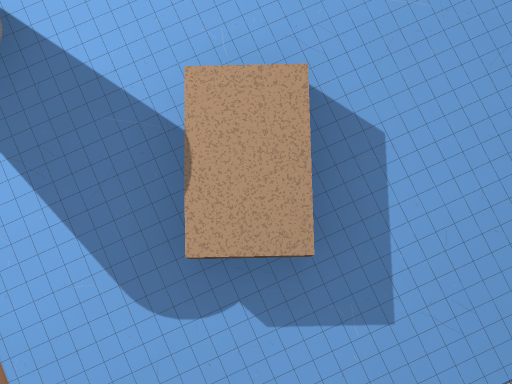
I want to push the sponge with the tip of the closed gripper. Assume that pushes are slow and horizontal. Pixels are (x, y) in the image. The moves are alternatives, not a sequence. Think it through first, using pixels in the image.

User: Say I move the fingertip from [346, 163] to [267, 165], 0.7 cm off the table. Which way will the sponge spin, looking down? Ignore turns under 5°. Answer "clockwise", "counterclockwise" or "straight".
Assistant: Center of mass: [248, 163]
The line of the push goes through the center of mass.
That leaves almost no lever to turn it.
Answer: straight

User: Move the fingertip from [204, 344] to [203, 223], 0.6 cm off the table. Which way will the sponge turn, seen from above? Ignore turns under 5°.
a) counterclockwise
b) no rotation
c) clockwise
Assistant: Center of mass: [248, 163]
Looking along the push, its line passes 2.6 cm left of the center of mass.
Pushing on the left turns it clockwise.
Answer: c

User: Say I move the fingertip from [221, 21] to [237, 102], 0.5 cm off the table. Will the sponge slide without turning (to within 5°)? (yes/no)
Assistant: Center of mass: [248, 163]
Looking along the push, its line passes 0.1 cm left of the center of mass.
That leaves almost no lever to turn it.
Answer: yes

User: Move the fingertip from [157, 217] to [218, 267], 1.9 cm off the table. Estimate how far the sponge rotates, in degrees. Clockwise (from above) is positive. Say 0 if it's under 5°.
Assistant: Center of mass: [248, 163]
Looking along the push, its line passes 5.4 cm right of the center of mass.
Pushing on the right turns it counterclockwise.
Answer: -21

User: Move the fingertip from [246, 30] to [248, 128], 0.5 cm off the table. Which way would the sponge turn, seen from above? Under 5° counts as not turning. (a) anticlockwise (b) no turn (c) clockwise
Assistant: Center of mass: [248, 163]
The line of the push goes through the center of mass.
That leaves almost no lever to turn it.
Answer: b
